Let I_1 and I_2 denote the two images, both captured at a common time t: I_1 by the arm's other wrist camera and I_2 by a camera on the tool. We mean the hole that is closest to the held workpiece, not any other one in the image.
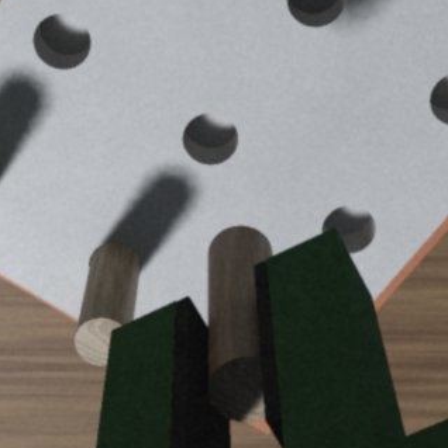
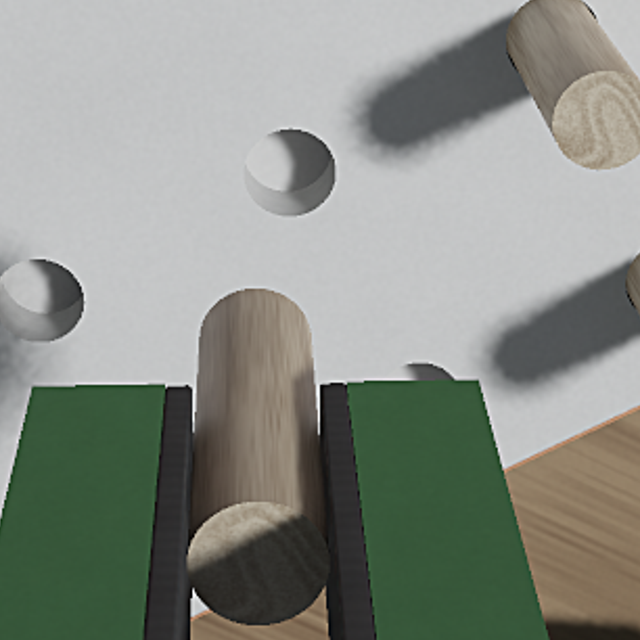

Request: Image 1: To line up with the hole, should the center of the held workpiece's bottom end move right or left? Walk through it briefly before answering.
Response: Tip at (240, 254), hole at (210, 139)
Gap along the axis ≈ 44.7 mm
Pushed straight in, it lands at (237, 135)
Its miss has a component of 27.0 px right
Scale that way ≈ 5.91 px/mm
Offset = 27.0 / 5.91 = 4.6 mm
Answer: Left

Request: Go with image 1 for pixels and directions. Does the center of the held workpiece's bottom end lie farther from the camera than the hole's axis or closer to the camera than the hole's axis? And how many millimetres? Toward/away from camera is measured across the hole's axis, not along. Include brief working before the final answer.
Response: Image 1: tip at (240, 254), hole at (210, 139)
Image 2: tip at (255, 340), hole at (289, 173)
Let g be the gap along the axis, d the offset away from image 1's camera, and s the offset to the right in image 1
s ≈ 4.6 mm
In image 1 it looks 15.8 mm out along the axis: 0.37 g + 0.93 d - 0.03 s = 15.8
In image 2 it looks 12.9 mm out along the axis: 0.33 g - 0.79 d - 0.51 s = 12.9
Solving: g = 44.7 mm, d = -0.6 mm
Answer: Closer, 0.6 mm
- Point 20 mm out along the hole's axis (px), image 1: (209, 186)
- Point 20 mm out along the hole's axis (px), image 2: (297, 244)
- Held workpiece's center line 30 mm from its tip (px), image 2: (257, 528)
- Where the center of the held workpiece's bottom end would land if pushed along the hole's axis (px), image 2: (247, 159)
